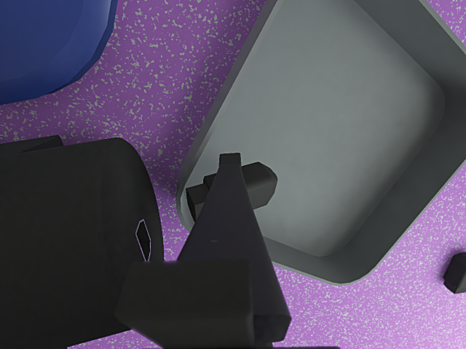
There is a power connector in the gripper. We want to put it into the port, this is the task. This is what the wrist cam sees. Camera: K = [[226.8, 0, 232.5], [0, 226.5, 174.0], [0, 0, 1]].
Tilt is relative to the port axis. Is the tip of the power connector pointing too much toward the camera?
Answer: Yes
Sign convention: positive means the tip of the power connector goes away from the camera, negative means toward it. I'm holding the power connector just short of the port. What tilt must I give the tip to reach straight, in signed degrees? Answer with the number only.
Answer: 13
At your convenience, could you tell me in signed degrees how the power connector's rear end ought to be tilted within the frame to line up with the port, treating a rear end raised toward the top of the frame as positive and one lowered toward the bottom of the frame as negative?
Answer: -6°
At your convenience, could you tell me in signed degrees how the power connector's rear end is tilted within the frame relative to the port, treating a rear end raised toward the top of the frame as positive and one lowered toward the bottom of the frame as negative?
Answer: +6°
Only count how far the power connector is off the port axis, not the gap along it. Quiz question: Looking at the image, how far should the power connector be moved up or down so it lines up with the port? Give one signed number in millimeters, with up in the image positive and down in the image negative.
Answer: -11 mm
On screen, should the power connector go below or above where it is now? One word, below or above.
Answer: below
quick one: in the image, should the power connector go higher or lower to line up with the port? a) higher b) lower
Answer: b
